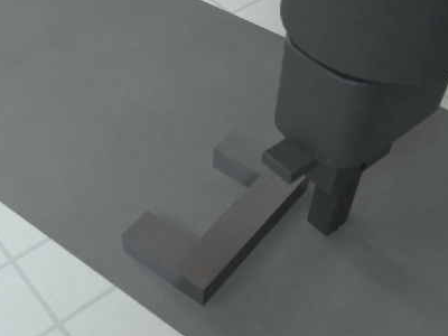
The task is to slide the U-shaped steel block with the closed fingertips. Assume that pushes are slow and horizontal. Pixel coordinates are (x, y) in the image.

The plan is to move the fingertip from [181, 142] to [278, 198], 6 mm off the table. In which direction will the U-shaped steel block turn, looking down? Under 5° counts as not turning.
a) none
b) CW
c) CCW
b
